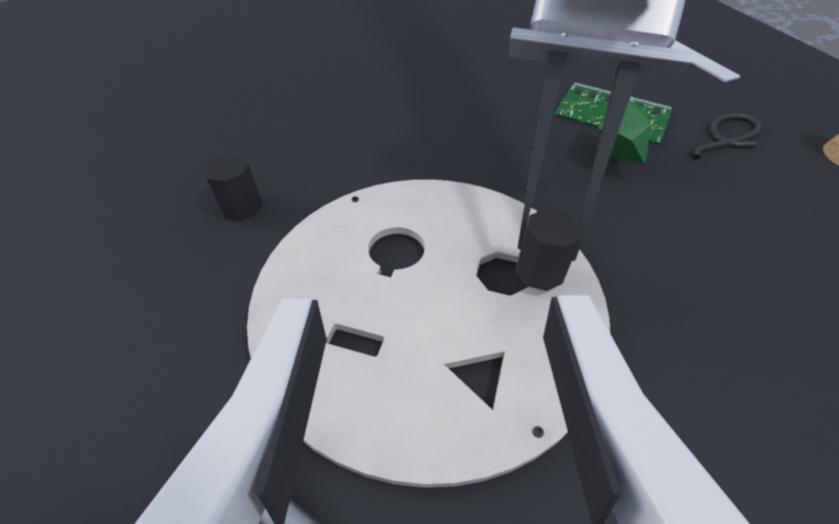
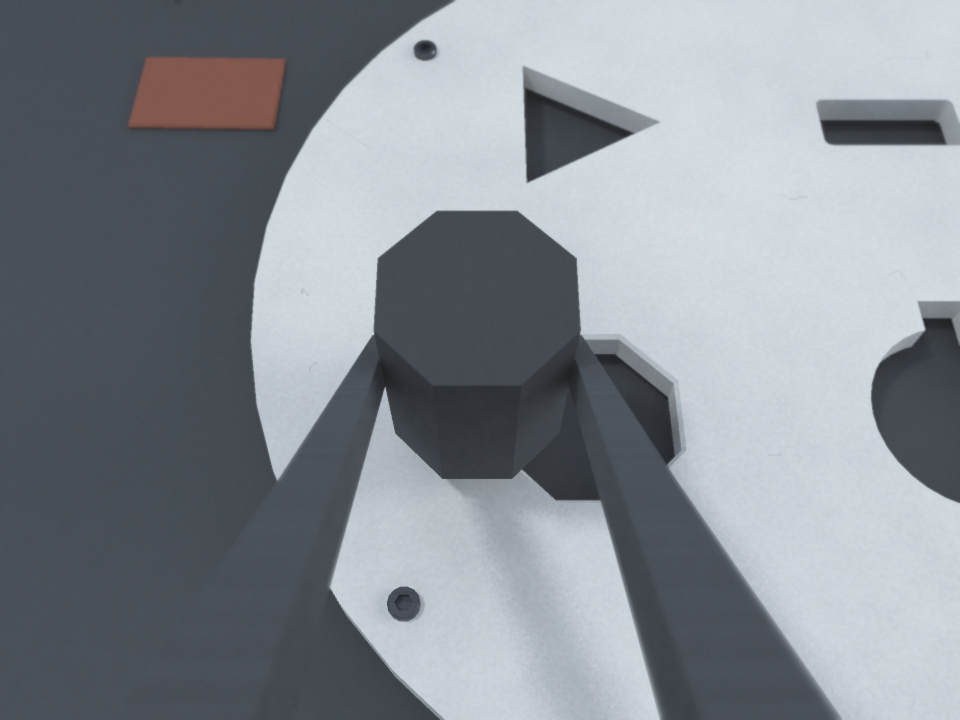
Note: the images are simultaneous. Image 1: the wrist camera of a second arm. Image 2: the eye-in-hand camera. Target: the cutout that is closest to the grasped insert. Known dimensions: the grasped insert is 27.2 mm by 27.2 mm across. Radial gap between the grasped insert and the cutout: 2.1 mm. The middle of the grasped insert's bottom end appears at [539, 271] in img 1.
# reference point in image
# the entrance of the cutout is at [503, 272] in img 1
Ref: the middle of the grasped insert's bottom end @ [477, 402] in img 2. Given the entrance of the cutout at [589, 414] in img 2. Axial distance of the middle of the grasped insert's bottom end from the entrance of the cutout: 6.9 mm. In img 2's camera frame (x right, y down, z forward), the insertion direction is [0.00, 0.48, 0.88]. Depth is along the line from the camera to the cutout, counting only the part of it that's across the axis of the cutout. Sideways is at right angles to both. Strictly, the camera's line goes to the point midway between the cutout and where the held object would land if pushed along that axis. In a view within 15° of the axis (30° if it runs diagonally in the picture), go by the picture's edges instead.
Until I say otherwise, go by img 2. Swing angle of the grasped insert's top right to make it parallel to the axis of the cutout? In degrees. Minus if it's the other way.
0
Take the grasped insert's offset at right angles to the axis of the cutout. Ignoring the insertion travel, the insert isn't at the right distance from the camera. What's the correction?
Move it farther from the camera.
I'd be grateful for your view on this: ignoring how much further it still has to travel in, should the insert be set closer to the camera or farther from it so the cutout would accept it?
farther
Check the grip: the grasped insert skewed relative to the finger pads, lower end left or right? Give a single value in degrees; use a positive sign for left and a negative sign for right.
0
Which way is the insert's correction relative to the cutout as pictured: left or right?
Right
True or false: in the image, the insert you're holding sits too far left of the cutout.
True
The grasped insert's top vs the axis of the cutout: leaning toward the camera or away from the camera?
Toward
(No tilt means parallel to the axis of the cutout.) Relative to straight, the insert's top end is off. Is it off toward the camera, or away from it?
toward
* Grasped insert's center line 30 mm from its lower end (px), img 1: [552, 234]
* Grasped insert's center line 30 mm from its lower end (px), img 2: [477, 313]
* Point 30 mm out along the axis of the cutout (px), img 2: [611, 325]
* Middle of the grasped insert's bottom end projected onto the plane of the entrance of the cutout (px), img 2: [477, 419]
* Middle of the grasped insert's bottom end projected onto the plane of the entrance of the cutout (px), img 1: [537, 278]
